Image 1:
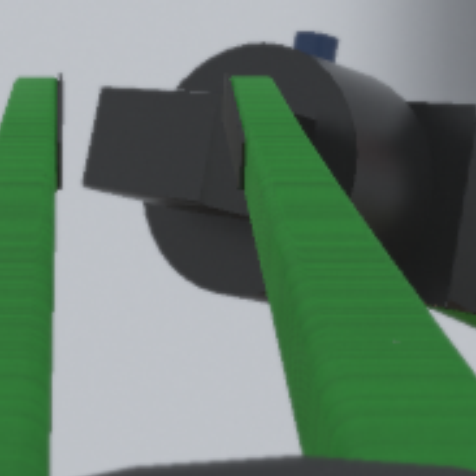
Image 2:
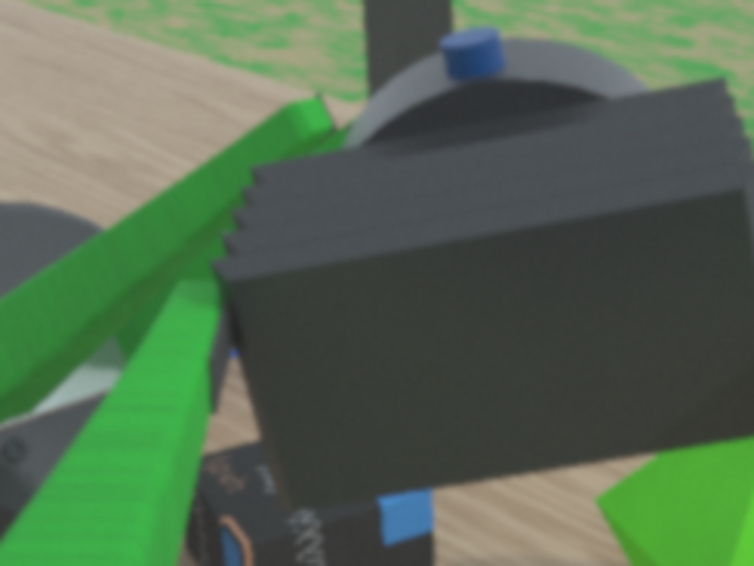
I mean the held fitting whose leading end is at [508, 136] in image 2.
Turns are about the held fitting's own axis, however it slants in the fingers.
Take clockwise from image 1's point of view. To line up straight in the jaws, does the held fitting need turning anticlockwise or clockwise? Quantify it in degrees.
12 degrees anticlockwise
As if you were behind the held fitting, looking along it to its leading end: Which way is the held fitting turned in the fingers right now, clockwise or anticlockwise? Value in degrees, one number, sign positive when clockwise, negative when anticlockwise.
-12
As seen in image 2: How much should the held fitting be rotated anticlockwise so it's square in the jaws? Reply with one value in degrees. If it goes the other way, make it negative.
-12
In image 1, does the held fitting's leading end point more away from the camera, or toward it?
toward
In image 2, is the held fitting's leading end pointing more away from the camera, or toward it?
away
